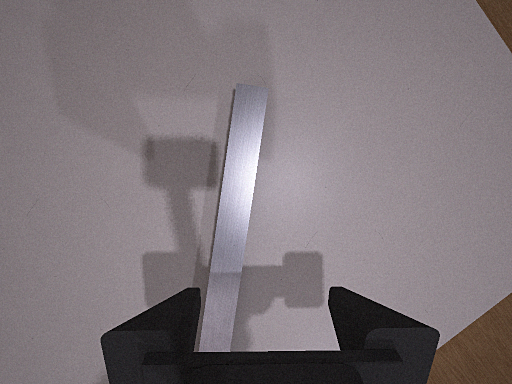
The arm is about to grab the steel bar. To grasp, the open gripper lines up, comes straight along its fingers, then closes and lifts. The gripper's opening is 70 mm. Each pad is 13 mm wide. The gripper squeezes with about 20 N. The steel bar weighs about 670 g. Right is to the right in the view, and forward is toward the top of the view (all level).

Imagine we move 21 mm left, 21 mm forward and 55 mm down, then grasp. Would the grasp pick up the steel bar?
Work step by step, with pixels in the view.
Open fingertips: [184, 236] and [279, 236]
Their height above the table: 13 mm
Way in: clear.
The fingers overlap it by 7 mm from their tips.
Width at the pads: 24 mm
Once gripped, the pads press on it about 10° from head-on.
Weight: about 670 g
Center of mass: [231, 233]
The pads can hold that.
Answer: Yes.

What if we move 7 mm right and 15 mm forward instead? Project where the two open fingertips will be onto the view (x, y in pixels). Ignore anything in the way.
[214, 268] and [342, 268]

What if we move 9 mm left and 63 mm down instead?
[203, 260] and [293, 260]

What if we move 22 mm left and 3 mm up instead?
[158, 299] and [290, 298]

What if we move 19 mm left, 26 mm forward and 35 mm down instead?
[180, 235] and [286, 235]
